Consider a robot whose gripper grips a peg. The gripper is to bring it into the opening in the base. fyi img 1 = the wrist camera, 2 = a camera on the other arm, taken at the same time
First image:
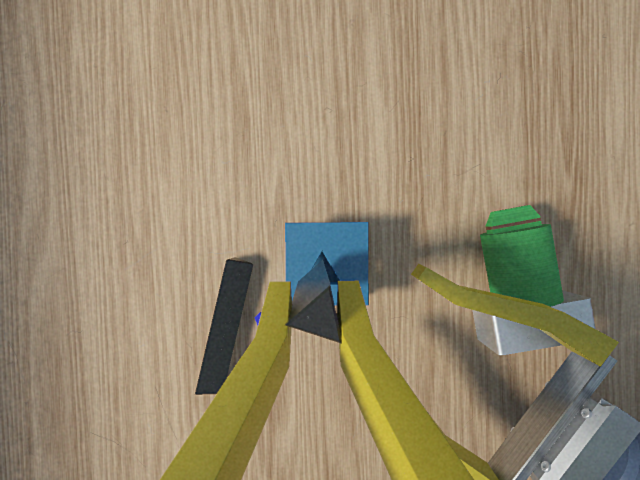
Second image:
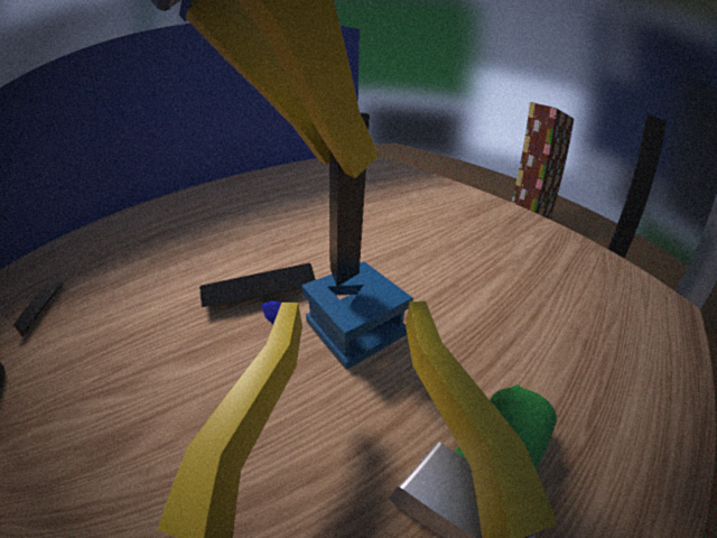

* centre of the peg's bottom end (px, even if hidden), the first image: (316, 277)
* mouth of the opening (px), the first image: (322, 273)
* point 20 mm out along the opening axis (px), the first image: (321, 277)
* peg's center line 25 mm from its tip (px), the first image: (317, 283)
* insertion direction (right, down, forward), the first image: [0.04, -0.03, 1.00]
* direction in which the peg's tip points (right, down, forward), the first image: [-0.02, -0.03, 1.00]
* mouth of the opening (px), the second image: (346, 292)
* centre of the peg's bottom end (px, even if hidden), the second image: (342, 277)
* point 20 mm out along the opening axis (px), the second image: (346, 265)
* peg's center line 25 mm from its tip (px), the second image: (342, 241)
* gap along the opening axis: 10.2 mm
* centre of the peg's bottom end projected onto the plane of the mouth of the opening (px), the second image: (342, 290)
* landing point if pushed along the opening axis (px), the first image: (317, 274)
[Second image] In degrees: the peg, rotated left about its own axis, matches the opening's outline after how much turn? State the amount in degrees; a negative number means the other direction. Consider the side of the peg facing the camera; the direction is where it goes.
-18.9
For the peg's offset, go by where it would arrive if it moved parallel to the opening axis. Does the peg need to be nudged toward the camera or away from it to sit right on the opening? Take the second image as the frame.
Toward it
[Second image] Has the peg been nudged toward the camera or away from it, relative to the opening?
Away from it
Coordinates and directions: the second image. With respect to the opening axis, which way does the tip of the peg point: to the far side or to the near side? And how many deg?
far side, 2.8°
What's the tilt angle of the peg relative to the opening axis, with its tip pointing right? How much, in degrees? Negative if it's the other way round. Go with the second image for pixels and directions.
-1.7
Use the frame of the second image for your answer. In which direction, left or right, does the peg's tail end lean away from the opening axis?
right
